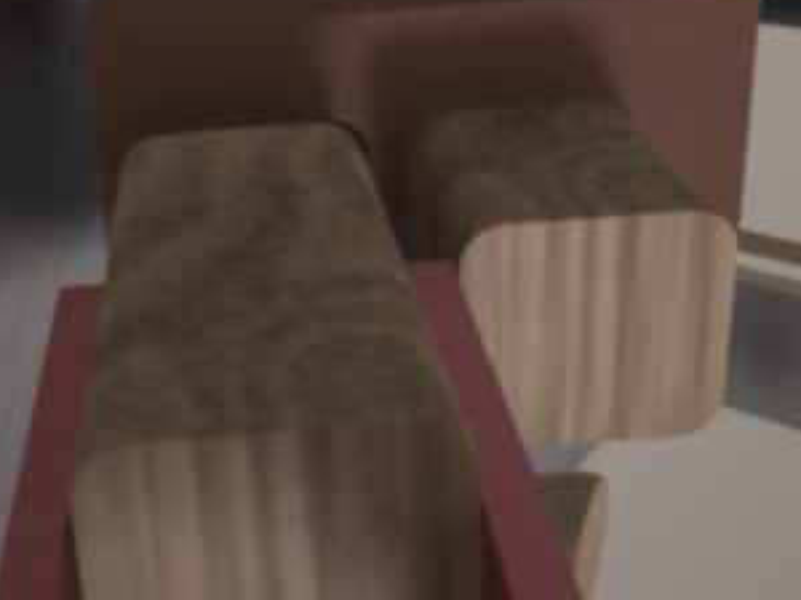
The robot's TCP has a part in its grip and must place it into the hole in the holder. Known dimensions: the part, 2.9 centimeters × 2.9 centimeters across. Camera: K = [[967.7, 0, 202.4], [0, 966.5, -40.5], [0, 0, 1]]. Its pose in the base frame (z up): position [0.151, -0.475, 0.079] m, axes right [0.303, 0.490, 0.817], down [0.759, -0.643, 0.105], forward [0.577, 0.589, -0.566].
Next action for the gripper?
Tilt the part's back end 3° further from the camera, pivoting on its tip. Shift the part 0.002 m to the right and 0.005 m further from the camera. Then push it straight in.
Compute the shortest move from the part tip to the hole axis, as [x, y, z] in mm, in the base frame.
[4.7, -0.8, 1.6]
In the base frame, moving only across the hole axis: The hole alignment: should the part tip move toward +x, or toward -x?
+x
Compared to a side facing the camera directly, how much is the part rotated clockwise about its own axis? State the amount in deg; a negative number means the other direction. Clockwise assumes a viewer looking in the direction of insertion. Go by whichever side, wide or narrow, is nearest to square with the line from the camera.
1
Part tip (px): [247, 238]
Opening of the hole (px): [260, 225]
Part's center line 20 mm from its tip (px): [257, 340]
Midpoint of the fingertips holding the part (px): [260, 354]
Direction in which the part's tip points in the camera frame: [-0.01, -0.24, 0.97]
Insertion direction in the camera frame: [0.00, -0.30, 0.96]
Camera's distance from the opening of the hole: 13.5 cm
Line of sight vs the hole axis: 33°
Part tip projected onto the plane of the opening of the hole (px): [243, 196]
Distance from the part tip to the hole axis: 0.005 m
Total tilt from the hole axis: 3°
